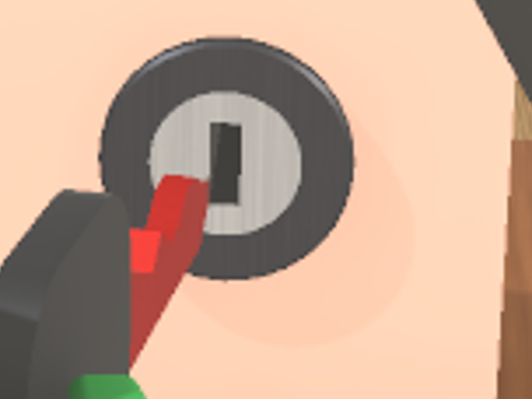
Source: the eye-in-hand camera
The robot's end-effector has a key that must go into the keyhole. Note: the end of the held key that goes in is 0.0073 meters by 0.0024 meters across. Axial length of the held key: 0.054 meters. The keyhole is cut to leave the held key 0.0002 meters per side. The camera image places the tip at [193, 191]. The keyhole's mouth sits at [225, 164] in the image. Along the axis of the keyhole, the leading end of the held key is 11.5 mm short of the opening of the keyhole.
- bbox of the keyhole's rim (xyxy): [208, 122, 241, 205]
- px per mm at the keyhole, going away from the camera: 10.7
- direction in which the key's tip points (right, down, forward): [0.29, -0.26, 0.92]
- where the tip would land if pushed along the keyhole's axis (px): [202, 144]
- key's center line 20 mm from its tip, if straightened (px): [177, 287]
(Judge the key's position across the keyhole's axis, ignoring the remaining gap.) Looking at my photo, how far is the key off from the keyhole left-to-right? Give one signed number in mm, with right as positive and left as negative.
-2 mm
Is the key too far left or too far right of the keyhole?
left
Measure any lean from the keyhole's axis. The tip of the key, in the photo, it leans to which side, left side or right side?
right
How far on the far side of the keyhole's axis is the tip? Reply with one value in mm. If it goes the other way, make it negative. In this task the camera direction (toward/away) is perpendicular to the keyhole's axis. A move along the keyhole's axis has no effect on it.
-1
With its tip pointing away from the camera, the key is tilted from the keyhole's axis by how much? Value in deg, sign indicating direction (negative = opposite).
-1
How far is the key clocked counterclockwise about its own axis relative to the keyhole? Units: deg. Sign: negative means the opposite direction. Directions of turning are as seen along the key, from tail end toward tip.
0
